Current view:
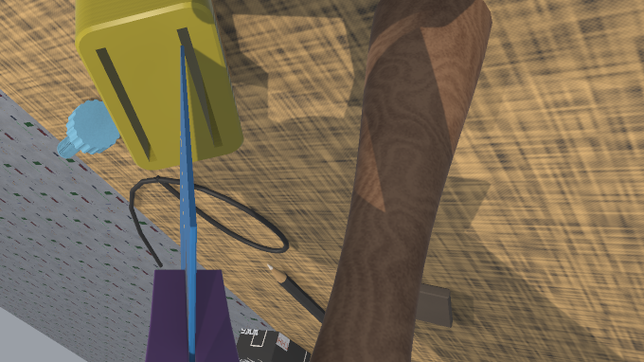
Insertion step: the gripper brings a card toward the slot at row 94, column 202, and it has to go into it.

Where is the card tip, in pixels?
(181, 137)
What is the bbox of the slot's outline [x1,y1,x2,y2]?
[176, 27, 223, 147]
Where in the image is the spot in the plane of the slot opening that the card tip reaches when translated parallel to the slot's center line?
(175, 94)
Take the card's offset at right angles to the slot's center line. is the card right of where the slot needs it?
no
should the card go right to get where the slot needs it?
yes
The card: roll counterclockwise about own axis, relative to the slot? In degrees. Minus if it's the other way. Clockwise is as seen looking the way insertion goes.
-15
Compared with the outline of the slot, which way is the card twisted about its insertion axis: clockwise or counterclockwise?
It's twisted clockwise.
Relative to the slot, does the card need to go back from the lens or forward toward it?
Back from the lens, 2 mm.
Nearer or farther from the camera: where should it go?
farther
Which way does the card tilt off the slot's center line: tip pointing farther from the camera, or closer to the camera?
Farther
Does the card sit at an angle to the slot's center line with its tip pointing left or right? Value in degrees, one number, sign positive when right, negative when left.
2
